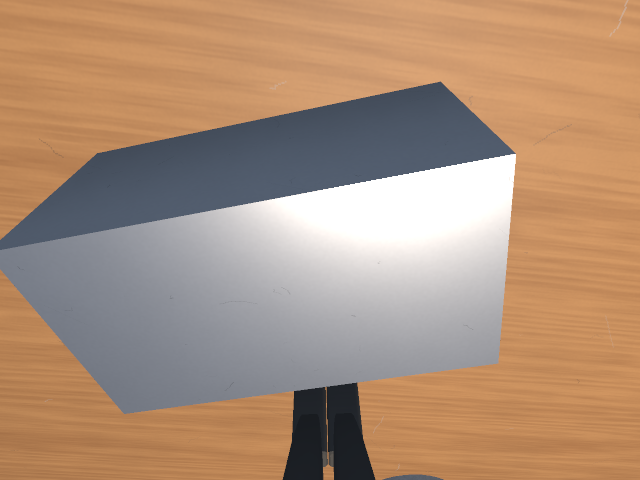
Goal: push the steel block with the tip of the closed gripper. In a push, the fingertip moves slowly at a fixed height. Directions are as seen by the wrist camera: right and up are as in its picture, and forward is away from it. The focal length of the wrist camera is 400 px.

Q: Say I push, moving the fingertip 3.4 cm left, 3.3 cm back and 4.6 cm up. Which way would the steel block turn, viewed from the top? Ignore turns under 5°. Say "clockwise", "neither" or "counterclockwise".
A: clockwise
